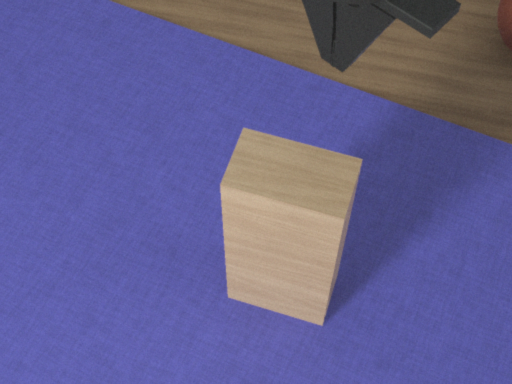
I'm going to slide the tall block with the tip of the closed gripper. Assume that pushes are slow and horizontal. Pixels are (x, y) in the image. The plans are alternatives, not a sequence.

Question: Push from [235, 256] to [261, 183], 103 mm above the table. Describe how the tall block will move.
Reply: It starts to tip over.

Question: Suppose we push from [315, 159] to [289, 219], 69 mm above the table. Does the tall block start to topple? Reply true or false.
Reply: true
